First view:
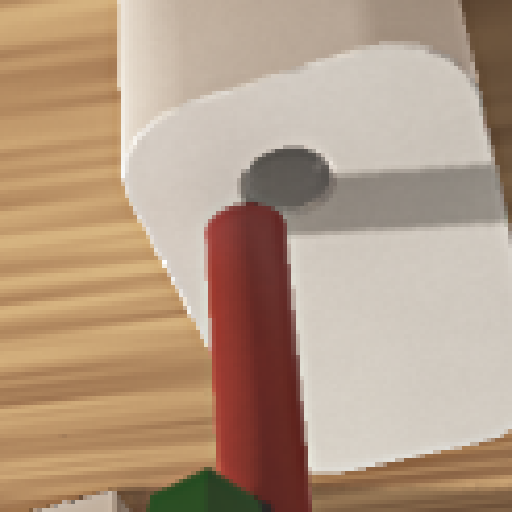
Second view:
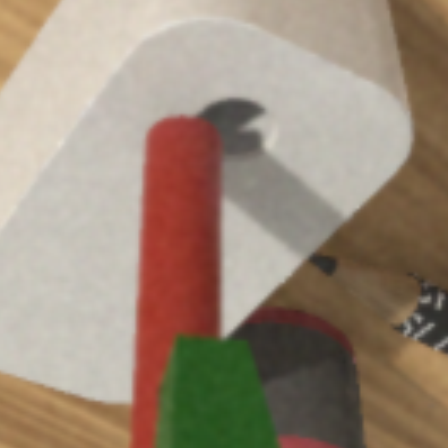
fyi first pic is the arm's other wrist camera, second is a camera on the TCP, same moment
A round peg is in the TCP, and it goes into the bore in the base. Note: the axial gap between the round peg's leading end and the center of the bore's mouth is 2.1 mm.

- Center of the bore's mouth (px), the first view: x=288, y=183
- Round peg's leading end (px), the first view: x=245, y=226
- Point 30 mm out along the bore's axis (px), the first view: x=315, y=427
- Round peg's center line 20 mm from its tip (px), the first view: x=257, y=389
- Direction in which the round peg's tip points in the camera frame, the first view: [0.00, -0.87, 0.49]
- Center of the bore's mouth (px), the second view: x=234, y=130
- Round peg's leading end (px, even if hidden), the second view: x=183, y=138
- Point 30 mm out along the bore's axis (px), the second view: x=246, y=347
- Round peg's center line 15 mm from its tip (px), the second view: x=180, y=243
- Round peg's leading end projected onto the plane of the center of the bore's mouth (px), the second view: x=182, y=125
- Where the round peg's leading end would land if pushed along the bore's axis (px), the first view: x=244, y=211
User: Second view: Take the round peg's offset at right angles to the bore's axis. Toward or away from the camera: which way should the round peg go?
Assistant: Away from the camera
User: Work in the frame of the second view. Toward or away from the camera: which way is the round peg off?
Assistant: Toward the camera
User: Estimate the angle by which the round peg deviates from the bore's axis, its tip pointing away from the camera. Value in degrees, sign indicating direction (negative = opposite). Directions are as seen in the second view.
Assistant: -1.1
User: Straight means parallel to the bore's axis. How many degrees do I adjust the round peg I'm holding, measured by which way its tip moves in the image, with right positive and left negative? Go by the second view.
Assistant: -2.0°
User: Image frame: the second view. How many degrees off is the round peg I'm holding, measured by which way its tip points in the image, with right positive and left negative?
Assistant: 2.0°
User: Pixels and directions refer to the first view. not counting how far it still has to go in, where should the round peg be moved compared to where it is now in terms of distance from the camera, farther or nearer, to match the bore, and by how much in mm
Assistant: nearer, 3 mm
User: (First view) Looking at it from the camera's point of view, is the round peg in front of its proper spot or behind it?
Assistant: behind
